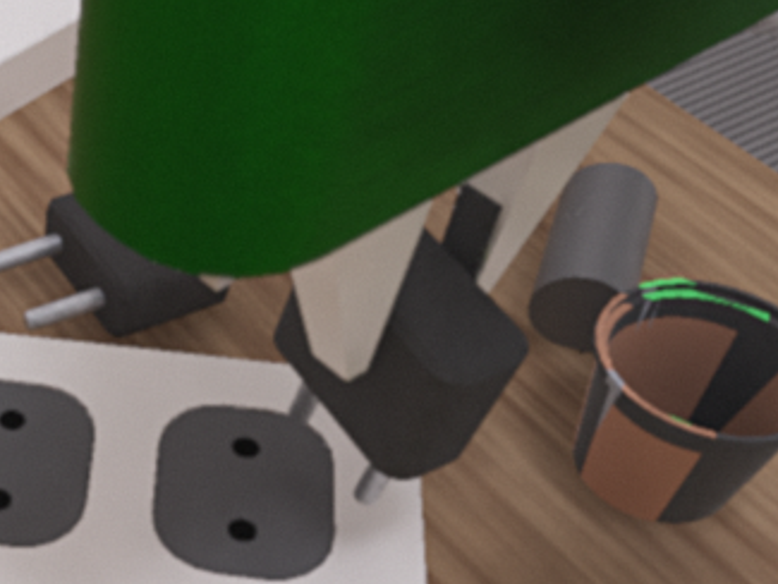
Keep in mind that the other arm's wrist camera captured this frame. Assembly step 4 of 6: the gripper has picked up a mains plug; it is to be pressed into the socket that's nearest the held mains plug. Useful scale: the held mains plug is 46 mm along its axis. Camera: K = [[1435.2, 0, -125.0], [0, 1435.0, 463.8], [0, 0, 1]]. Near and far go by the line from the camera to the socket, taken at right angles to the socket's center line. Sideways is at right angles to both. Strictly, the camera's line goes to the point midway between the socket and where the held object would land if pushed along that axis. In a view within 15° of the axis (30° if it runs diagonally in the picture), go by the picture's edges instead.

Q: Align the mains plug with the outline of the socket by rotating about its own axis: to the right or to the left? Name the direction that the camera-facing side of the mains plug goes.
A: Left
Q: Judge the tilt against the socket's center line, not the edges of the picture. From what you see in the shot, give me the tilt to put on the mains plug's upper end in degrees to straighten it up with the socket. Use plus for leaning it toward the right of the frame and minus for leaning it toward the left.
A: -6°
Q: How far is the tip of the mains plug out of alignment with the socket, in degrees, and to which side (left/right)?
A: 6 degrees, left
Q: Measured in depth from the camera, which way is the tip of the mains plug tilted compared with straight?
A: Away from the camera
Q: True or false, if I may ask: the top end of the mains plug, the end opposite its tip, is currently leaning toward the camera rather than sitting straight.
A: True
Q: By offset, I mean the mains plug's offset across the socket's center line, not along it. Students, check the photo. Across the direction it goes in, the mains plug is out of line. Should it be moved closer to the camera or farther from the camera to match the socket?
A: Closer
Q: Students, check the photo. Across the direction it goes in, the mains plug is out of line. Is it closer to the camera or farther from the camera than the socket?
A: Farther
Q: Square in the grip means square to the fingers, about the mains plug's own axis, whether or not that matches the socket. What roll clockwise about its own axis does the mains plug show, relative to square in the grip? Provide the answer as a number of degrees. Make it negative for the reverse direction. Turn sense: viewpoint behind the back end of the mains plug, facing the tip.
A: 7
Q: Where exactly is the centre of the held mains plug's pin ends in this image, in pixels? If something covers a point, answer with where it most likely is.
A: [331, 454]
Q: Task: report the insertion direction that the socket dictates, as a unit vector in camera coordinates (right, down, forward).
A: [0.04, 0.63, 0.77]
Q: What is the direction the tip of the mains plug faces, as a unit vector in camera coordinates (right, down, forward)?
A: [-0.03, 0.55, 0.83]
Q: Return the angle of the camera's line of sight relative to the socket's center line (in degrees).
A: 40 degrees
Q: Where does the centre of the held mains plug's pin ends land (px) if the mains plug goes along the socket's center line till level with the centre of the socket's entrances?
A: [324, 477]
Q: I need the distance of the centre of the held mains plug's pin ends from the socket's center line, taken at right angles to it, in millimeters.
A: 15 mm
